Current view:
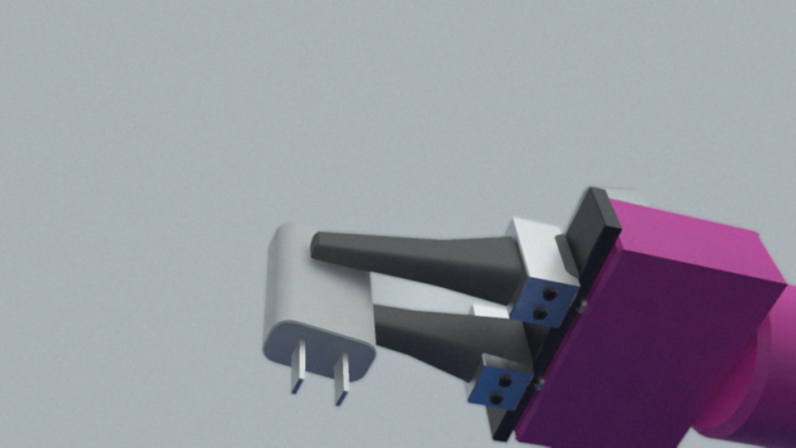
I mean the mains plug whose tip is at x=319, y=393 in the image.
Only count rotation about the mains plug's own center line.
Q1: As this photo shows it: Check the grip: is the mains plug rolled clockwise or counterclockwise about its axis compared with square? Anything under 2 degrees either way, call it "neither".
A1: clockwise
